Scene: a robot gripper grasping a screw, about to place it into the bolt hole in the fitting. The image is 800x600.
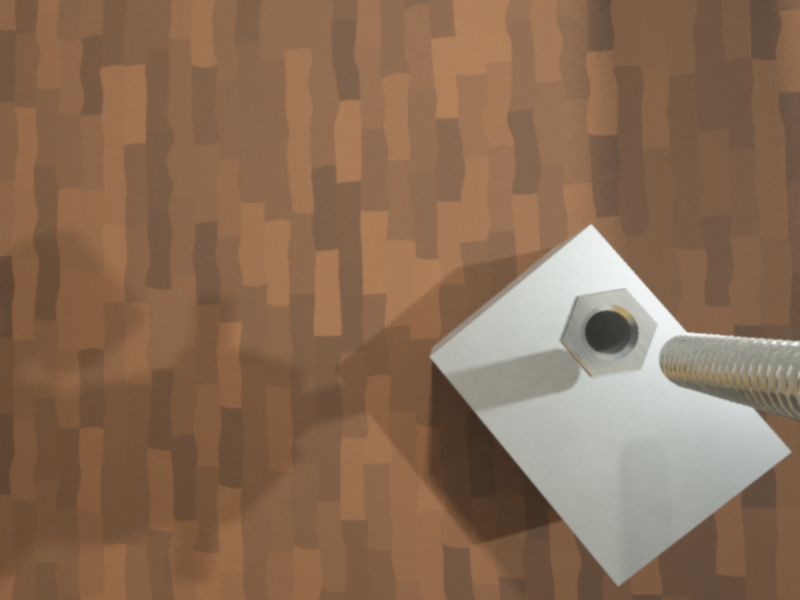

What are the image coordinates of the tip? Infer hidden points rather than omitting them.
[685, 360]
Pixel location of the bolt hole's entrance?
[609, 332]
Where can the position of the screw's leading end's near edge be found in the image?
[659, 356]
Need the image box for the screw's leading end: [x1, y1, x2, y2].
[659, 335, 711, 384]
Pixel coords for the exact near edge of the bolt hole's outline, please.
[586, 329]
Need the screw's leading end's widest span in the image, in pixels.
52 px
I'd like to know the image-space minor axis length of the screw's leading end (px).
49 px
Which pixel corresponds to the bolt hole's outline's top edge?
[612, 310]
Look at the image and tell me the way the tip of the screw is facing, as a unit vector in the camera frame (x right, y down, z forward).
[0.09, 0.03, 1.00]
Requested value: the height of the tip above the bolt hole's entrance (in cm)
3.34 cm
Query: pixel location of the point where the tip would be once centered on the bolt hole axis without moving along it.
[648, 336]
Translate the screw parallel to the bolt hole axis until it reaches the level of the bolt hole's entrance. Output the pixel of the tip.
[639, 351]
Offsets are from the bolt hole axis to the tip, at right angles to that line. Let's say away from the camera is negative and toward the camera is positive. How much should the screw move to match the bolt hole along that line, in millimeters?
+11.0 mm
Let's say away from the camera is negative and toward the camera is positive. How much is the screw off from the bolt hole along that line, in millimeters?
-11.0 mm
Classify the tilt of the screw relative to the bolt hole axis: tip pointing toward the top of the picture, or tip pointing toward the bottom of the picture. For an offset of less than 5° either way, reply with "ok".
ok
